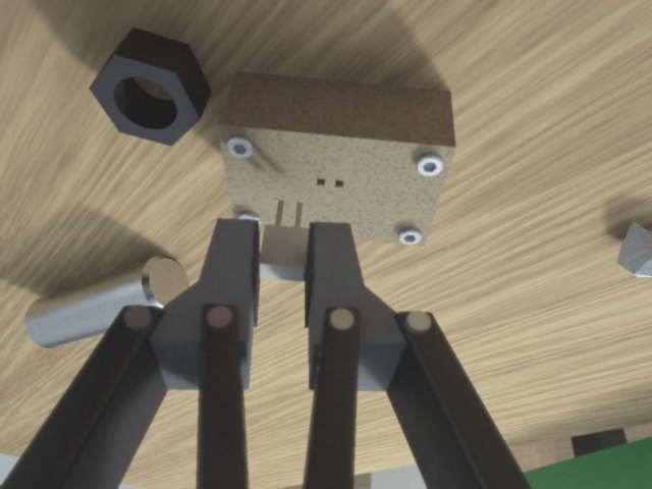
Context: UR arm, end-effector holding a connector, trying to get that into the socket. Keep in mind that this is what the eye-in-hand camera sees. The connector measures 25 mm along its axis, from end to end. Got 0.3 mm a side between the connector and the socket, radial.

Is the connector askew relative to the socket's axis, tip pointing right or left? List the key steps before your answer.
Tip at (290, 203)
20 mm back along its center line: (283, 258)
If it were straight, that would be at (279, 262)
The difference has a component of 3.5 px right
At about 4.04 px/mm, that's 3.5 / 4.04 = 0.9 mm
Its rear end leans asin(0.9 / 20) = 3° that way, so its tip points left
Final answer: left

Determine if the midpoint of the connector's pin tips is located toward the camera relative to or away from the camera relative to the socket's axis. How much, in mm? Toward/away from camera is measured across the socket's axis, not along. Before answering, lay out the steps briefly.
Tip at (290, 203), socket at (329, 183)
Gap along the axis ≈ 5.4 mm
Pushed straight in, it lands at (293, 189)
Its miss has a component of 11.7 px away from the camera
Scale that way ≈ 2.53 px/mm
Offset = 11.7 / 2.53 = 4.6 mm
Final answer: away, 4.6 mm

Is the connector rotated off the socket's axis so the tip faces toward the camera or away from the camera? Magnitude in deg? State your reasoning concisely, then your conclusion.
Tip at (290, 203)
20 mm back along its center line: (283, 258)
If it were straight, that would be at (279, 262)
The difference has a component of 4.0 px toward the camera
At about 2.33 px/mm, that's 4.0 / 2.33 = 1.7 mm
Its rear end leans asin(1.7 / 20) = 5° that way, so its tip points away from the camera
Final answer: away, 5°

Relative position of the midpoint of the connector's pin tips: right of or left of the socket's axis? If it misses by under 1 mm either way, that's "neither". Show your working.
Tip at (290, 203), socket at (329, 183)
Gap along the axis ≈ 5.4 mm
Pushed straight in, it lands at (293, 189)
Its miss has a component of 34.9 px left
Scale that way ≈ 3.61 px/mm
Offset = 34.9 / 3.61 = 9.7 mm
Final answer: left

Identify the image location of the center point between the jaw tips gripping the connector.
(283, 250)

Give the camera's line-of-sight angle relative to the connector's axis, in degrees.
43°

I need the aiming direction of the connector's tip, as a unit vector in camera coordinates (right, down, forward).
[0.04, -0.74, 0.68]
